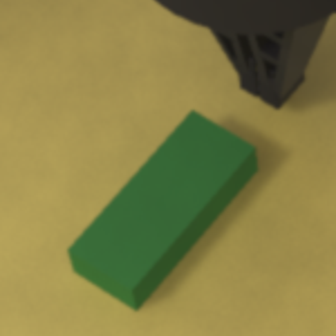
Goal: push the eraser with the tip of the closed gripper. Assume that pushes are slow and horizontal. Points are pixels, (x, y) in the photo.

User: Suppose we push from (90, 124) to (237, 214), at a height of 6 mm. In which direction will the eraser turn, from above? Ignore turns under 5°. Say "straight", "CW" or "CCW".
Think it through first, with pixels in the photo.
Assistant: In the photo, it goes mostly right.
The center of mass is at (165, 209).
The push's line passes above the center of mass.
Pushing right, above the center of mass, turns it clockwise.
Answer: CW
